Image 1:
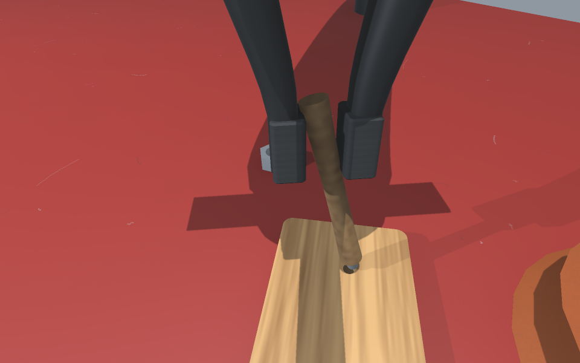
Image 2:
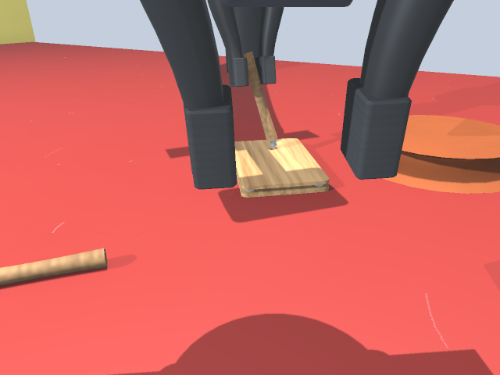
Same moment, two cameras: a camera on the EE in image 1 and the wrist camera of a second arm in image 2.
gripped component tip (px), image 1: (352, 265)
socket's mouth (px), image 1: (348, 268)
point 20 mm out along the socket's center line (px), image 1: (355, 234)
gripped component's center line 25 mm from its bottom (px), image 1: (340, 215)
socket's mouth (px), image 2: (272, 149)
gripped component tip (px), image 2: (274, 146)
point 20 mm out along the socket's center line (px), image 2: (272, 121)
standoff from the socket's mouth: 2.0 mm
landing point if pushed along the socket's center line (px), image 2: (274, 148)
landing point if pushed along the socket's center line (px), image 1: (352, 268)
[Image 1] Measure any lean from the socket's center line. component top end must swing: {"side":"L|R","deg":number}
{"side":"R","deg":16.0}
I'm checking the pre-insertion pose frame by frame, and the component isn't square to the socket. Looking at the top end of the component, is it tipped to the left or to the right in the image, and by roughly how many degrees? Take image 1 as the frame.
To the left, about 16.0°
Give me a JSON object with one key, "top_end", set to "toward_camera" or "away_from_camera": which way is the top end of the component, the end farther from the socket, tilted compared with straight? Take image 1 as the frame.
{"top_end": "away_from_camera"}
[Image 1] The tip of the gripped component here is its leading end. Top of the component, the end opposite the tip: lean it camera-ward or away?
Camera-ward
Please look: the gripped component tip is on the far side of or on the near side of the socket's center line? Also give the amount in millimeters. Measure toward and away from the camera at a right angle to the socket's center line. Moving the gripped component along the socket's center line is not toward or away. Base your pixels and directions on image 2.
far side, 0.5 mm
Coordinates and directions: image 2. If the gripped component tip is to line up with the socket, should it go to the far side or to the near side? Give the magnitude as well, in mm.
near side, 0.5 mm
